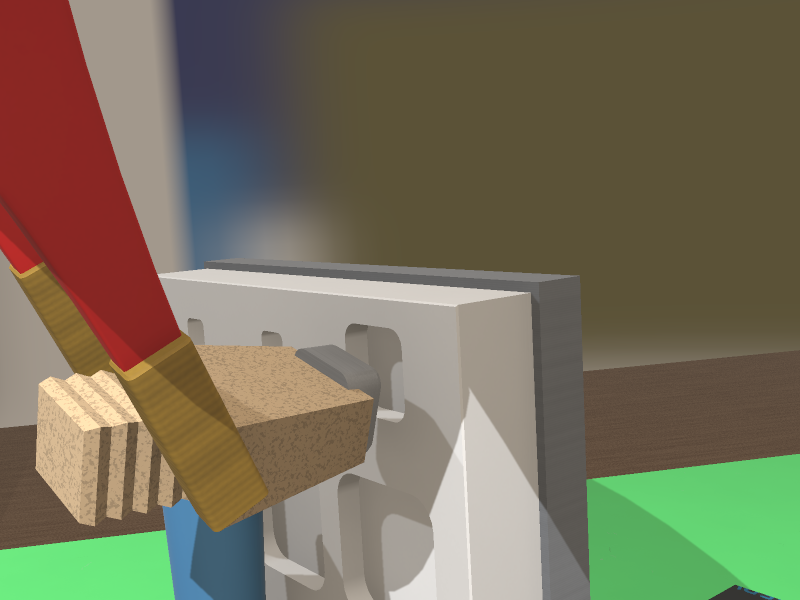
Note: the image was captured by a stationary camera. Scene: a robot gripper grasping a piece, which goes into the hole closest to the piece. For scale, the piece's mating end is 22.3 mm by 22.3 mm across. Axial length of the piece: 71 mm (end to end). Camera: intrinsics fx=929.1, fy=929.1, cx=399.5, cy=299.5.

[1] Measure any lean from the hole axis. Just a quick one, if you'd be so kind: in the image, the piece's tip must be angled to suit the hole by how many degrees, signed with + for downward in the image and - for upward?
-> -2°
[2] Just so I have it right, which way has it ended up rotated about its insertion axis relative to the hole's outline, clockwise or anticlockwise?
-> Clockwise
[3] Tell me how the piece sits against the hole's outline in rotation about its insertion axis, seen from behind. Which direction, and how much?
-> Clockwise, 15 degrees
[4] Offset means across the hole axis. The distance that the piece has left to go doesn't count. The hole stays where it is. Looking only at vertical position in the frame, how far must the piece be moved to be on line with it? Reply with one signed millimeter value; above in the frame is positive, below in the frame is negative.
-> +4.9 mm
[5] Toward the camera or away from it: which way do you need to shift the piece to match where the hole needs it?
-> Toward
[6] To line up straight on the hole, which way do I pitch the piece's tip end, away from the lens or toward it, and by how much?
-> Toward the lens, 2°
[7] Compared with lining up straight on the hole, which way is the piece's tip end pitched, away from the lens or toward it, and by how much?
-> Away from the lens, 2°
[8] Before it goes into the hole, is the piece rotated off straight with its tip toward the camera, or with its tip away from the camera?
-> It's rotated with its tip away from the camera.
